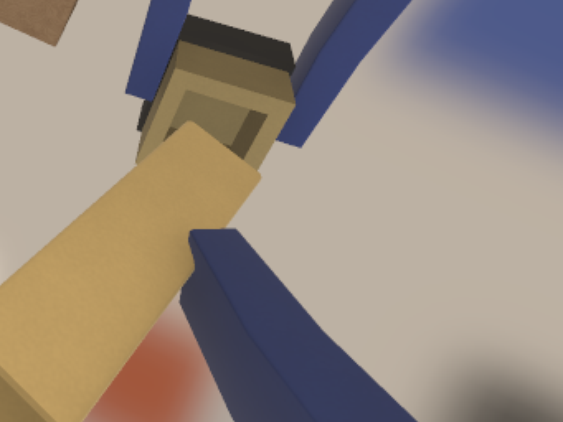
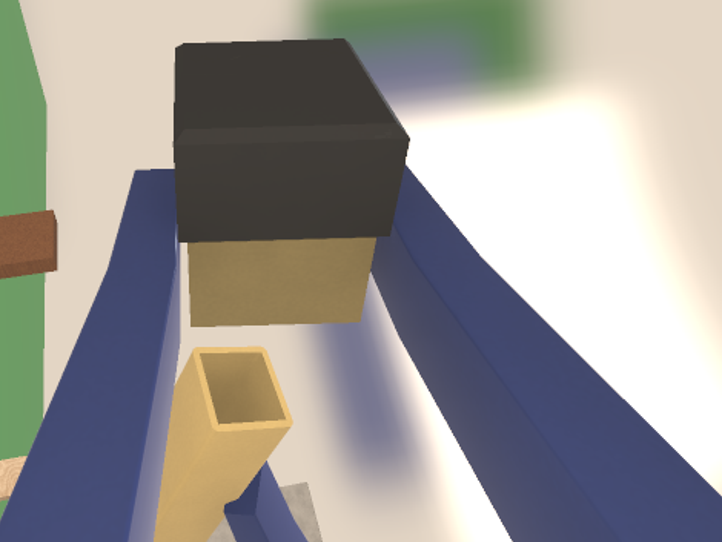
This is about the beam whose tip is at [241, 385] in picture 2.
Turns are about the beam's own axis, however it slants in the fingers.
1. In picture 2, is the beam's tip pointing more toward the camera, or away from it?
toward
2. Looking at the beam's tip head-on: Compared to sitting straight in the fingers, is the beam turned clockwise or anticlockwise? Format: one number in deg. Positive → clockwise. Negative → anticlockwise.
-28.7
